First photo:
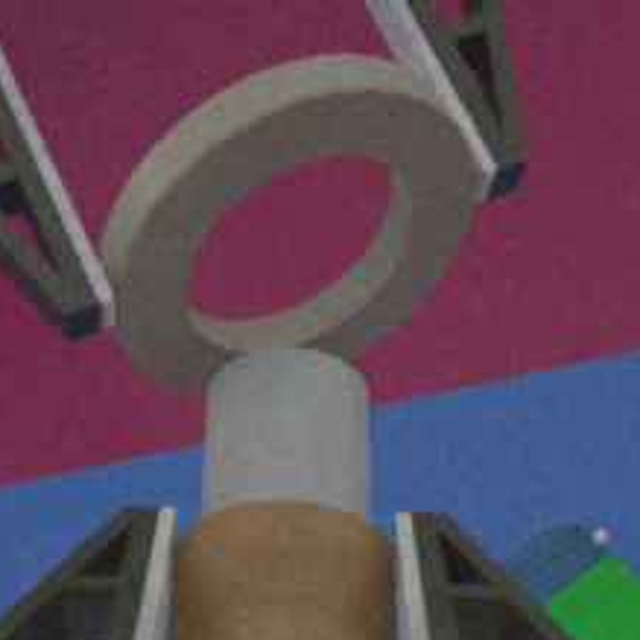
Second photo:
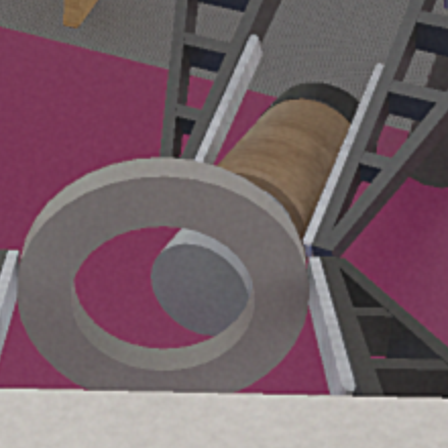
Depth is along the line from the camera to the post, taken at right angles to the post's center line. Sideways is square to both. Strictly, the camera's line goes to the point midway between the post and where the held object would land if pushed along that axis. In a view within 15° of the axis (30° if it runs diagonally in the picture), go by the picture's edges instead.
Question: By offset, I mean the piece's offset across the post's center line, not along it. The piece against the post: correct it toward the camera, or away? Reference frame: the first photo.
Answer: away
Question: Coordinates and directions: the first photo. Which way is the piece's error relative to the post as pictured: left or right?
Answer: Right
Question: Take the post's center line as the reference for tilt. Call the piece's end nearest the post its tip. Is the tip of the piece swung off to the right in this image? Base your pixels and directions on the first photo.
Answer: Yes.
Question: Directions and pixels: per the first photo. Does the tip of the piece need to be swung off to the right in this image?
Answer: No.
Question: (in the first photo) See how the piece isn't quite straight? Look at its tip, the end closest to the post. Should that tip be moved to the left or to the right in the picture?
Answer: Left
